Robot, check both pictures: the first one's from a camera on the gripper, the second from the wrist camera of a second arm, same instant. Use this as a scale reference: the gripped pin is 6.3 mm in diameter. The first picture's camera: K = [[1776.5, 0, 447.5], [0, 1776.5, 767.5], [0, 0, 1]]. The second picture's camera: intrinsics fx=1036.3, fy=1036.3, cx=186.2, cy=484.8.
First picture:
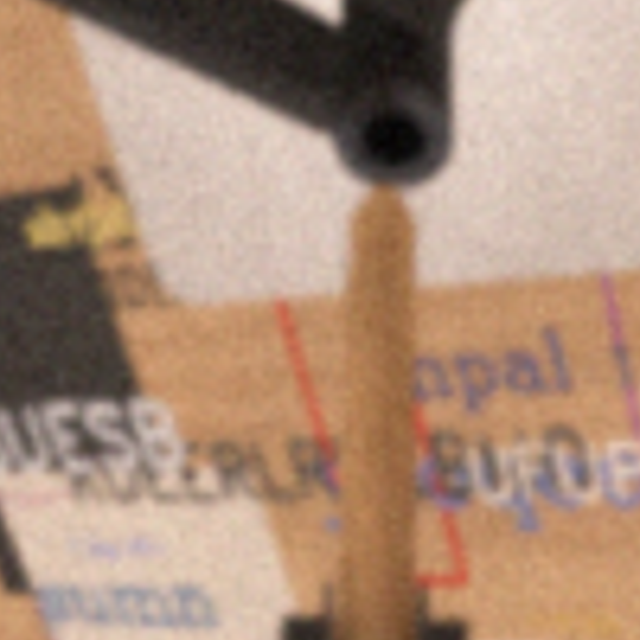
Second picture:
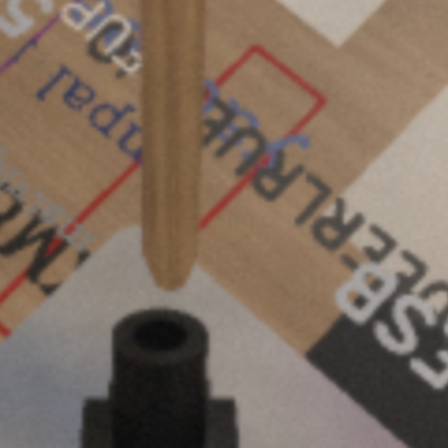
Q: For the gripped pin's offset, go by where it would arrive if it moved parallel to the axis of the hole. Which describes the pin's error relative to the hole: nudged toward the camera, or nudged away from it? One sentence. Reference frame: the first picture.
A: It's nudged away from the camera.

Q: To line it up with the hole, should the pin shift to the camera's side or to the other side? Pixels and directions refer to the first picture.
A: the camera's side

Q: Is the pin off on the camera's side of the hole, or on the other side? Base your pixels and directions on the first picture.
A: the other side
